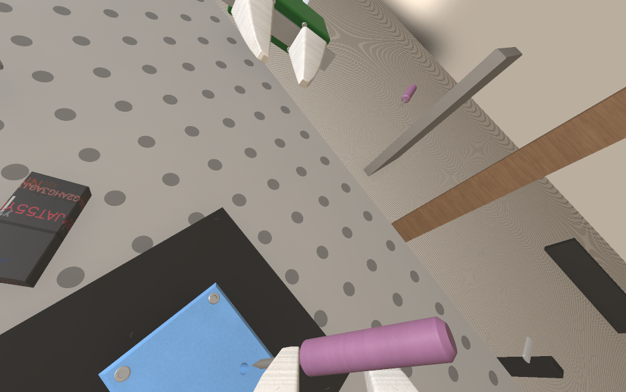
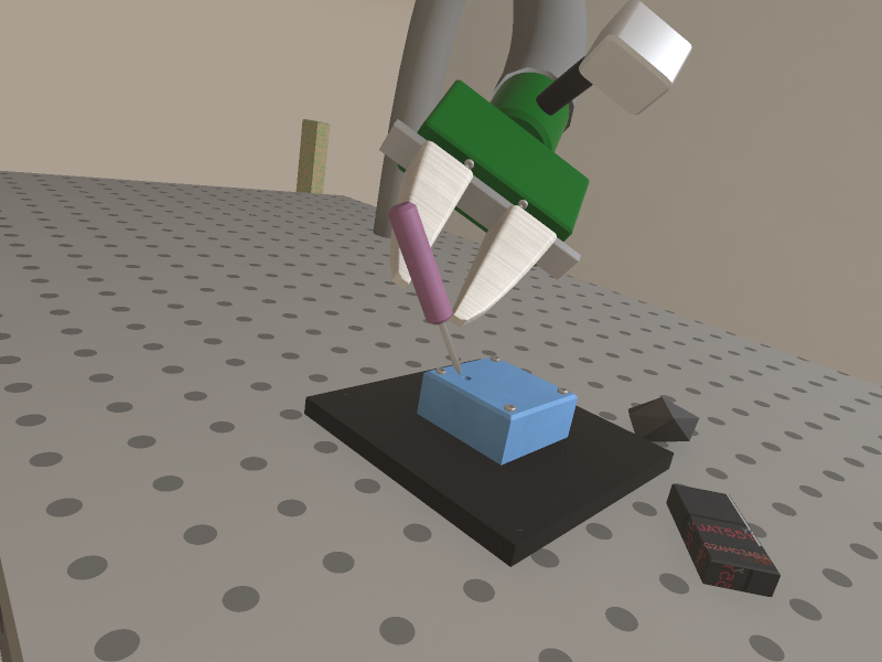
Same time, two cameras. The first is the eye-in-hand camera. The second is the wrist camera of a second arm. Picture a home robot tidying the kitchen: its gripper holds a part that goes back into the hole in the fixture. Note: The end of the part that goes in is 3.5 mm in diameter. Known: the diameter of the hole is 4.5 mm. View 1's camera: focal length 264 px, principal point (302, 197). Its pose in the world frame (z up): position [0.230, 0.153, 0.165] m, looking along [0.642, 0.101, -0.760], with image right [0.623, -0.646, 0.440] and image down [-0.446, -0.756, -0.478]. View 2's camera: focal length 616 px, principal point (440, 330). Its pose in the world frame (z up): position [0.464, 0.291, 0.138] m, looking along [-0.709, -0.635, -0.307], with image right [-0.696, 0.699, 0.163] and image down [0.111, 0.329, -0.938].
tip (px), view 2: (460, 375)

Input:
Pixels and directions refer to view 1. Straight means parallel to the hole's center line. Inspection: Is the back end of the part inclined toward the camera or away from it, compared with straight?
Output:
The back end is inclined 27° away from the camera.
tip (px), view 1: (252, 365)
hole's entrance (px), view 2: (466, 378)
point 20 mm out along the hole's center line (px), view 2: (474, 337)
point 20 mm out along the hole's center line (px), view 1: (258, 369)
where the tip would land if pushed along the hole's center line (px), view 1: (251, 365)
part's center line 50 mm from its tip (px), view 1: (354, 351)

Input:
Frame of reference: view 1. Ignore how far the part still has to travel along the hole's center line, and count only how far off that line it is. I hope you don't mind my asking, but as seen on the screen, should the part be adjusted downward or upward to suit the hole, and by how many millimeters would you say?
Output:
Downward, 1.4 mm

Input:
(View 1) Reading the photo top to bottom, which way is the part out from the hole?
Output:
Toward the top
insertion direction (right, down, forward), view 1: [-0.44, 0.48, 0.76]

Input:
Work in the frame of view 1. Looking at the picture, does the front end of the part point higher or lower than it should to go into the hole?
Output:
lower
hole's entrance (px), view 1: (243, 368)

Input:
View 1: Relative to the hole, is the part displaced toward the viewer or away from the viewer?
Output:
Away from the viewer

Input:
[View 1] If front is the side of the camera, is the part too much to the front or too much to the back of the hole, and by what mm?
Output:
Too much to the back, 3.2 mm.
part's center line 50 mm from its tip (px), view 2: (425, 276)
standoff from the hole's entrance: 1.4 mm
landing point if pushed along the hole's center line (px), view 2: (459, 378)

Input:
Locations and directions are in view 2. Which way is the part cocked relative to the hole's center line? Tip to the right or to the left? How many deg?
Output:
right, 27 degrees
